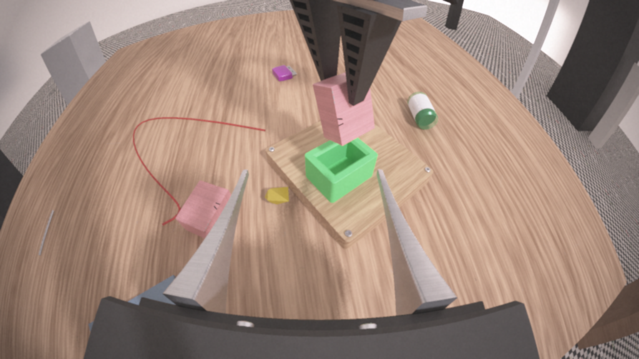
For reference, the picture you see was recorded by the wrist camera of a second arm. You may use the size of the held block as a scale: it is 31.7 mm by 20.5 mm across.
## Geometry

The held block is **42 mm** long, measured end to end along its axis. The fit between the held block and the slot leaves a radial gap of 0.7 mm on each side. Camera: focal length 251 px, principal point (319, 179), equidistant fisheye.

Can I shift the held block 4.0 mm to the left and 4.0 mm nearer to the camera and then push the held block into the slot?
Not yet. Tilt the held block's upper end 14° to the right and 14° nearer to the camera, pivoting on its bottom. Then make that move, and slide it straight in.
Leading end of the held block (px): (349, 133)
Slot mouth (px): (341, 154)
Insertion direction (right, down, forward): [-0.01, 0.60, 0.80]
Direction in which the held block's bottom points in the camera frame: [0.20, 0.78, 0.59]
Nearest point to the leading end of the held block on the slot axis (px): (343, 136)
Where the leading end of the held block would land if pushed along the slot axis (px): (347, 151)
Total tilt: 20°
